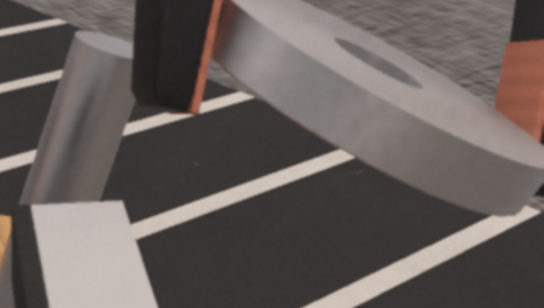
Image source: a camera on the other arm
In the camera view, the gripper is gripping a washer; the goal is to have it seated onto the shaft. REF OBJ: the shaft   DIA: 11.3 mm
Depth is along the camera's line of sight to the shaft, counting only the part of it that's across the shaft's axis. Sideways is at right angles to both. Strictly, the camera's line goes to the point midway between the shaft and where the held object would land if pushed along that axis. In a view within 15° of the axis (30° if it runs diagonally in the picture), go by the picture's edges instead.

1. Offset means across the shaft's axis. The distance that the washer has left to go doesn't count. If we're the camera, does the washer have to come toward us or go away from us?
away from us

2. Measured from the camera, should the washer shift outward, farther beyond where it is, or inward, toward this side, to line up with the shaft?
Outward

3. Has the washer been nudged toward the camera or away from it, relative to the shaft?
Toward it

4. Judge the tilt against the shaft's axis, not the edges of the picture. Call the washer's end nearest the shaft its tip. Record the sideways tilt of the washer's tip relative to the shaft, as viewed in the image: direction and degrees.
Left, 10°

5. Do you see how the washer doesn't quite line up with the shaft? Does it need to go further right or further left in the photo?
It needs to go further left.

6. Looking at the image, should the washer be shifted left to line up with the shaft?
Yes
